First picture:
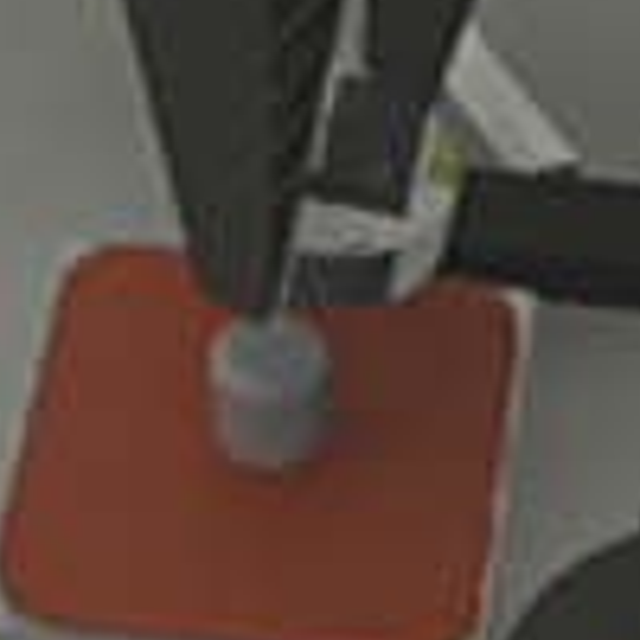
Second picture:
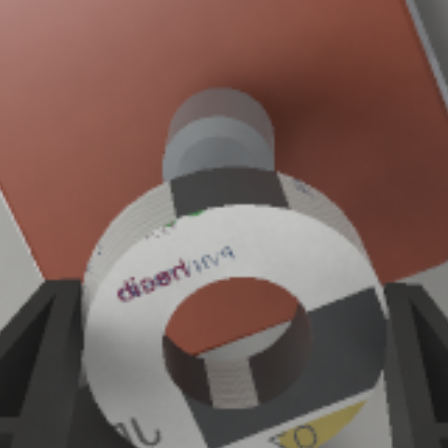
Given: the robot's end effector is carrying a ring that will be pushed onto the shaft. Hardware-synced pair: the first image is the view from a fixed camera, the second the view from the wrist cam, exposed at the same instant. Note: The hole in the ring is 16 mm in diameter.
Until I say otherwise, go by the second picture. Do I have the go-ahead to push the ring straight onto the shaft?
Not yet. Swing the ring's back end 8.1° to the left and 4.4° toward the viewer, pivoting on its leading end. Move the ring 2.1 mm to the left and 5.0 mm toward the viewer. Then guide it straight on.
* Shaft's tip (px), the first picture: (268, 347)
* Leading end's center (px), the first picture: (310, 214)
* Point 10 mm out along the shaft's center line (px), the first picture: (268, 296)
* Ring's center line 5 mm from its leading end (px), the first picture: (316, 184)
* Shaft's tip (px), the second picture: (217, 175)
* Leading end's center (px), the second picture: (227, 298)
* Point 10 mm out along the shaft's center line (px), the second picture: (215, 203)
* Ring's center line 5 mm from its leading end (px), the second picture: (232, 321)
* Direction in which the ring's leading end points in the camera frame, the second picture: [-0.12, -0.37, 0.92]
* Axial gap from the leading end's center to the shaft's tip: 26.6 mm
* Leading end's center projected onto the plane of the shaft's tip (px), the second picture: (231, 213)
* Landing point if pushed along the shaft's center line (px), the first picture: (310, 354)
